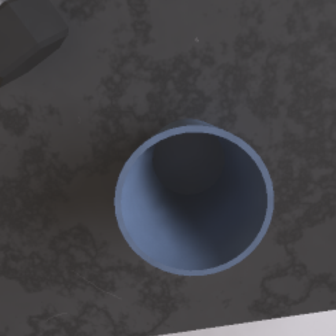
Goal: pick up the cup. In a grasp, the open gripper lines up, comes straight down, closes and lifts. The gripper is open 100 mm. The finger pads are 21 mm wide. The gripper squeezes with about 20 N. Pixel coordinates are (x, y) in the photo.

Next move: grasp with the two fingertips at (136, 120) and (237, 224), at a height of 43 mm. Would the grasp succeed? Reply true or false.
true
